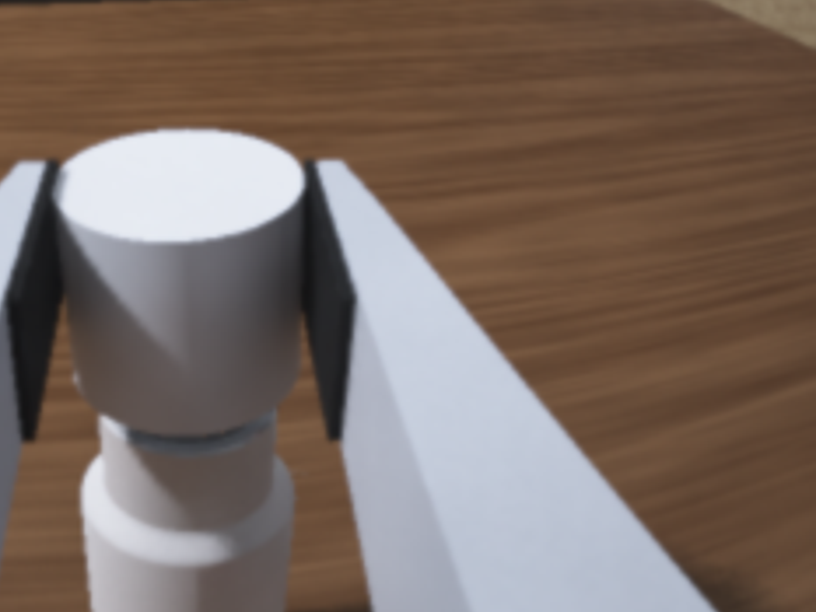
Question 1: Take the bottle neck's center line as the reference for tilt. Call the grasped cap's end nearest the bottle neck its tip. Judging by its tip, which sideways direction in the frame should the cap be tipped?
Left
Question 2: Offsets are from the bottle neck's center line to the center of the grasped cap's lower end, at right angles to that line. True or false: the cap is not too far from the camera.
True
